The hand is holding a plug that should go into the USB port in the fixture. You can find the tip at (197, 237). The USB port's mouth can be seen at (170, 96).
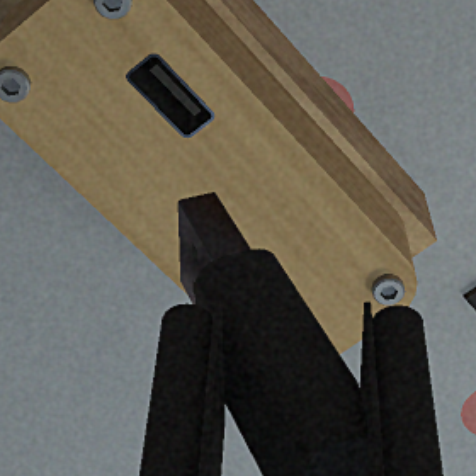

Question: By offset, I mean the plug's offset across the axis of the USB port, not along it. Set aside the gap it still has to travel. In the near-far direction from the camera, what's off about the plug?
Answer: It's too near the camera.
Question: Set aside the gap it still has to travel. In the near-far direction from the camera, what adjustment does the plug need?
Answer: Move it farther from the camera.
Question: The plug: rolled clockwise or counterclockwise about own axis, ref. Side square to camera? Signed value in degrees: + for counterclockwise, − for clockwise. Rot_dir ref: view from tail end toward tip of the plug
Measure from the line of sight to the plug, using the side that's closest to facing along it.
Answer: -22
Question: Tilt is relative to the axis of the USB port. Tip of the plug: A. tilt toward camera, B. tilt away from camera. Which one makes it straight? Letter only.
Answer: B
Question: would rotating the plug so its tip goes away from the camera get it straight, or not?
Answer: yes
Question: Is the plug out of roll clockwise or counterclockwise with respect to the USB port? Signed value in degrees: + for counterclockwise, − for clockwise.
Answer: -39
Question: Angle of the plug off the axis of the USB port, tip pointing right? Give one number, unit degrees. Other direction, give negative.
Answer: -22
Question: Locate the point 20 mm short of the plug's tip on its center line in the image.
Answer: (263, 350)
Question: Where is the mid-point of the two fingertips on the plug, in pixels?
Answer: (292, 361)
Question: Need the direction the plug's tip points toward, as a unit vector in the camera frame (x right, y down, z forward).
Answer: [-0.40, -0.54, 0.74]
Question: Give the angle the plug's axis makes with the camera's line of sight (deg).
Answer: 42
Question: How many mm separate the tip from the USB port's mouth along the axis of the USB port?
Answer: 41.2 mm
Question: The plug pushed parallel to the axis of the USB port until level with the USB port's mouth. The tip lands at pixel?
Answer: (206, 86)
